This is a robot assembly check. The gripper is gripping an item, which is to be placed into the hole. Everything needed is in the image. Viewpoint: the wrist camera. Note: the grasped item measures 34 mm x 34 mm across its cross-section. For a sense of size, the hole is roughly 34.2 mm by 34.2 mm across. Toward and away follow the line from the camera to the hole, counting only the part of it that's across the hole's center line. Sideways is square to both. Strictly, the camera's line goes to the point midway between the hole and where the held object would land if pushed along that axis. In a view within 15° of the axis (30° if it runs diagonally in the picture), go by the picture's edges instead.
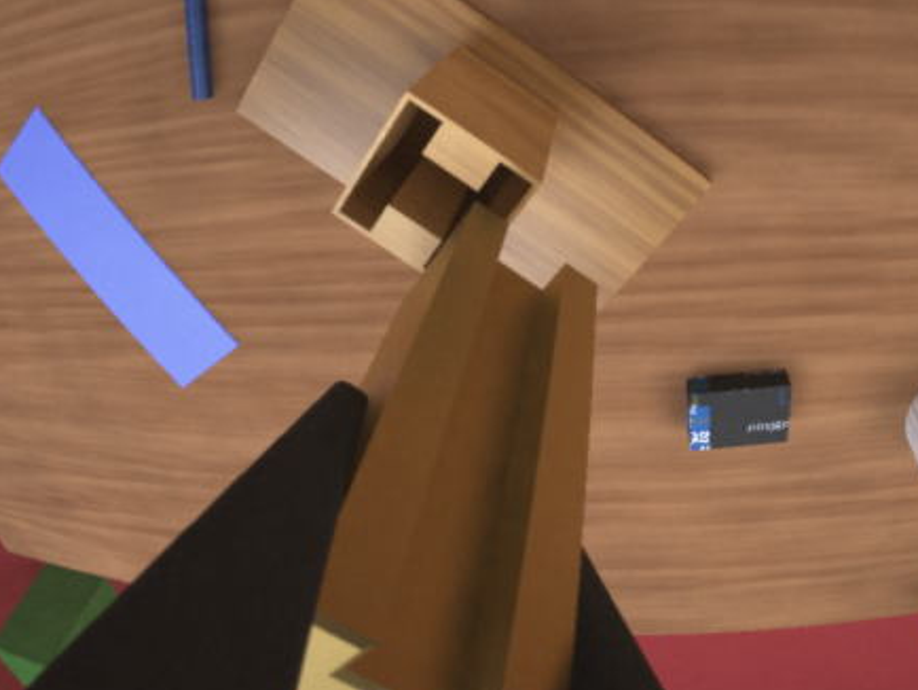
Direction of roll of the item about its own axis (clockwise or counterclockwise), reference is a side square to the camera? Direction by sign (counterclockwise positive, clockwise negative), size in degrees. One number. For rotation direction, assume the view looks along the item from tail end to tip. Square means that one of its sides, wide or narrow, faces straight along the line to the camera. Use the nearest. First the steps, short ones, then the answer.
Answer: Across its tip, its midline runs from [441, 255] to [550, 327]
Square to the camera, that would run from [433, 273] to [560, 310]
So it's rolled about 20° clockwise
So: -20
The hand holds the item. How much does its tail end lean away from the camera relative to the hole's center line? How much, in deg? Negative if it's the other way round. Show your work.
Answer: If it were straight, the item would be seen about 30° from end-on
It's seen about 31° from end-on
Its tail end leans 31 - 30 = 1° farther from the camera, so its tip points closer to the camera
So: 1
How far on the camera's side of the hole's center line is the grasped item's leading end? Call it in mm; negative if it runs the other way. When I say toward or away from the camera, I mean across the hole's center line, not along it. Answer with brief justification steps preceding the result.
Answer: Tip at [497, 291], hole at [432, 198]
Gap along the axis ≈ 4.6 mm
Pushed straight in, it lands at [499, 282]
Its miss has a component of 51.8 px farther from the camera
Scale that way ≈ 3.73 px/mm
Offset = 51.8 / 3.73 = 13.9 mm
So: -13.9
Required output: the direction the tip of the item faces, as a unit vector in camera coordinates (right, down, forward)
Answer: [0.14, -0.46, 0.88]
